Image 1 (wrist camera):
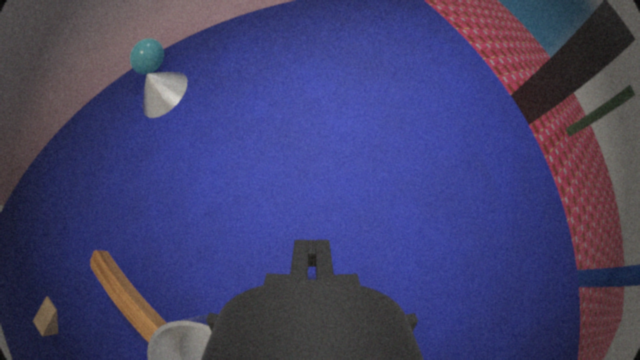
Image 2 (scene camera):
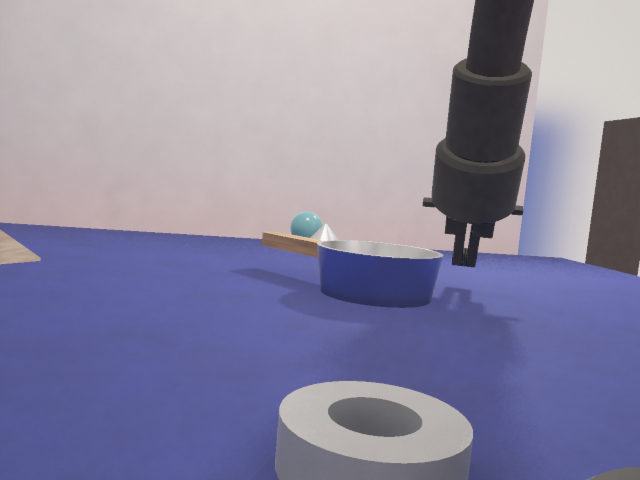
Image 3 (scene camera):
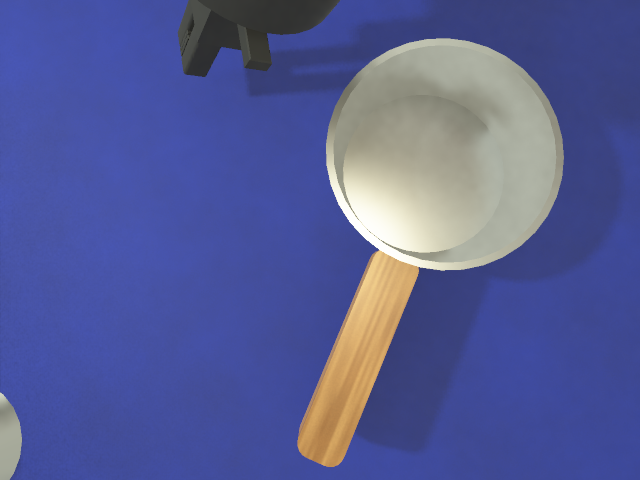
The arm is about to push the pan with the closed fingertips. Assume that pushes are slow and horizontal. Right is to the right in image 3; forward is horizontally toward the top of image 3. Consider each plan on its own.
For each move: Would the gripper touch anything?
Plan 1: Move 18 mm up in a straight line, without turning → No.
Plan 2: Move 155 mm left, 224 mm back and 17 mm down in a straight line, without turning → Yes.
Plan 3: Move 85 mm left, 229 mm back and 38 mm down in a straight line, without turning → Yes.
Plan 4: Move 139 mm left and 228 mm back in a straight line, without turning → Yes.
